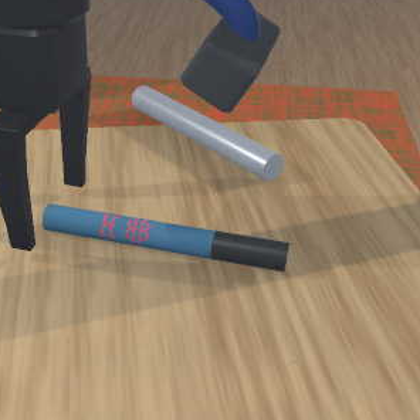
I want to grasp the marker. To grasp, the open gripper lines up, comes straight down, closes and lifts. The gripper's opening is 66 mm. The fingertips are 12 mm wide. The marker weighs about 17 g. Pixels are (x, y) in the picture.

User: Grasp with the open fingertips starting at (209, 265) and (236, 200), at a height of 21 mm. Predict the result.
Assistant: The fingers miss it, and close on air.
